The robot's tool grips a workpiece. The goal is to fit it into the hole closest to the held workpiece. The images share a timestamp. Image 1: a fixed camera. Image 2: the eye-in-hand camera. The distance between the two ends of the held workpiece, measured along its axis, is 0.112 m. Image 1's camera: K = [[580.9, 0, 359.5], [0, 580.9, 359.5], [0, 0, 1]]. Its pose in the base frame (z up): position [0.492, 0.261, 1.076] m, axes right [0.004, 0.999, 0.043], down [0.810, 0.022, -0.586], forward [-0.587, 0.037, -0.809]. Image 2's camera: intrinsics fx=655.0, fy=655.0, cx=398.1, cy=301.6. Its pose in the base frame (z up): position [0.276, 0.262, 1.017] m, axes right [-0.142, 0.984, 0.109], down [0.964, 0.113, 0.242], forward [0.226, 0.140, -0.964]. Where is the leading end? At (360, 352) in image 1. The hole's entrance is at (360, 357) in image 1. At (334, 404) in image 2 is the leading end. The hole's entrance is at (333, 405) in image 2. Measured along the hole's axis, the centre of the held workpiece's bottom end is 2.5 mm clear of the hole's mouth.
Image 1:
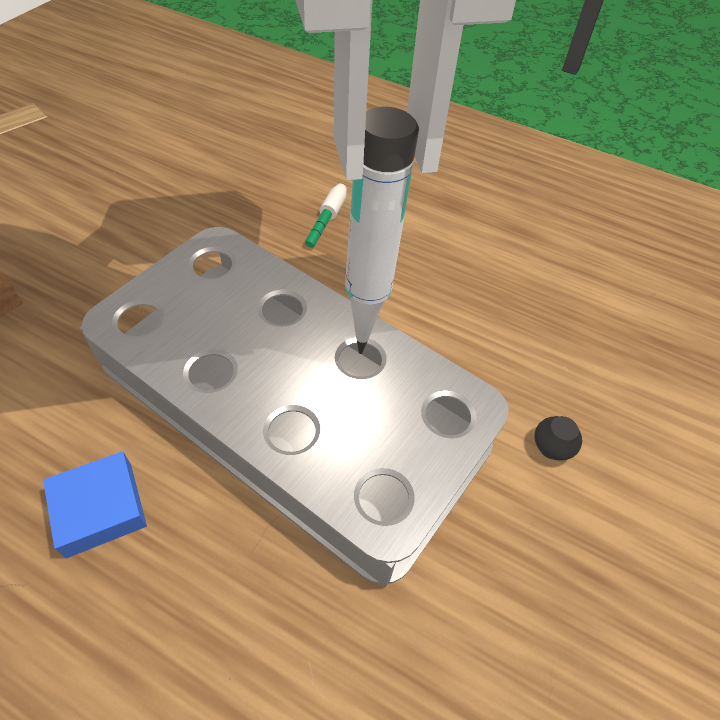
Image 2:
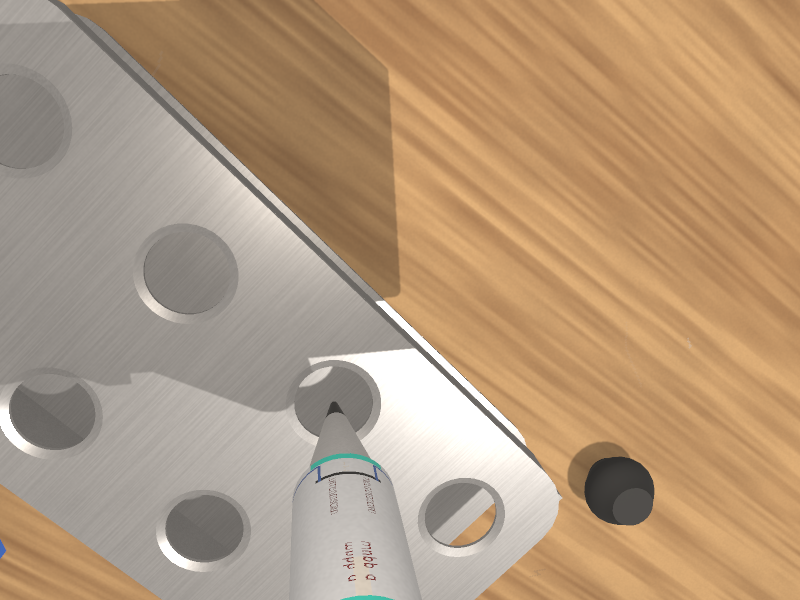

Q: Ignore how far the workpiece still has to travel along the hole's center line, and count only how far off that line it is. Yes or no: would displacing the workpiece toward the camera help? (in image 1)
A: Yes
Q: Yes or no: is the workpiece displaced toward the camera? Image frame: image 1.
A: No
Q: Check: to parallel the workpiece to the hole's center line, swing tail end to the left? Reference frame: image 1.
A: yes
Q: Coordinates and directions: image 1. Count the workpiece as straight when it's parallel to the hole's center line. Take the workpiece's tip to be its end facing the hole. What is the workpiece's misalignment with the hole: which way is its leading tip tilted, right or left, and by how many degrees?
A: Left, 2 degrees
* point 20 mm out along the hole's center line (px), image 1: (362, 329)
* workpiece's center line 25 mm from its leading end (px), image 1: (365, 316)
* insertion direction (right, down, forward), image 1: [-0.04, 0.59, 0.81]
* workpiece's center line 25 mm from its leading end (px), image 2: (339, 453)
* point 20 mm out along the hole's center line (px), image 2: (335, 441)
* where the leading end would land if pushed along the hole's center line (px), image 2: (333, 400)
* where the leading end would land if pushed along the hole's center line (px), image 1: (360, 355)
